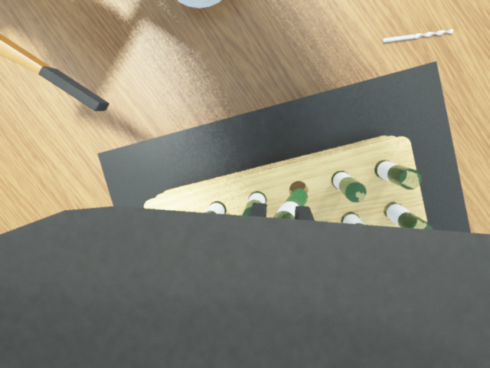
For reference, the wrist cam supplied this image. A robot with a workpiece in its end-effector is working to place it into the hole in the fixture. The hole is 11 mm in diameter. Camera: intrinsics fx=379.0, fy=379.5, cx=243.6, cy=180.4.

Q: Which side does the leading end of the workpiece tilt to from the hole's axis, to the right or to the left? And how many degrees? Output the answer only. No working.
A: Right, 9°
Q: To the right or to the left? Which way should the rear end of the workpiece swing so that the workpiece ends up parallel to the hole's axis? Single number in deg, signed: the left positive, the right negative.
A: -9
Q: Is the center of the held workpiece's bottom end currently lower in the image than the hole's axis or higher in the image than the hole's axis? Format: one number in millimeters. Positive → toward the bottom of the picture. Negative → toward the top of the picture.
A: 2.0
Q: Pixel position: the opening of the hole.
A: (298, 190)
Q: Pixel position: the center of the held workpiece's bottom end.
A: (299, 196)
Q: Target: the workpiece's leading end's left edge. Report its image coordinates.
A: (291, 196)
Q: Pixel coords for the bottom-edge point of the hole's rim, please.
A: (298, 199)
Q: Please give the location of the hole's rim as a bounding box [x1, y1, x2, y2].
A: [289, 180, 308, 199]
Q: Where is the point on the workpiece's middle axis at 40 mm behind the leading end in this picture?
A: (290, 212)
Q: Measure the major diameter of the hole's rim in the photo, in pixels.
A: 19 px
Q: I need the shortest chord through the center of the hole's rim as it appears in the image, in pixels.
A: 19 px
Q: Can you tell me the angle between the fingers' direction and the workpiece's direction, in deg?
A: 9°
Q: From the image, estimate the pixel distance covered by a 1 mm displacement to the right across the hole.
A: 1.7
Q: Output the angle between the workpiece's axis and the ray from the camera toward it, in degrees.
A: 12°
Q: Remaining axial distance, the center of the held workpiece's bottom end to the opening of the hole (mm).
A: Hard to tell when looking along the axis: roughly 0 to 19 mm. A look from the side would settle it.
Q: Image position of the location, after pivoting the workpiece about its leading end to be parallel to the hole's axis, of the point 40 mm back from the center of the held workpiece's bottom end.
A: (304, 212)
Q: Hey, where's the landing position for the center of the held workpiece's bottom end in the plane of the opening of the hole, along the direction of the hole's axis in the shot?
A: (298, 193)
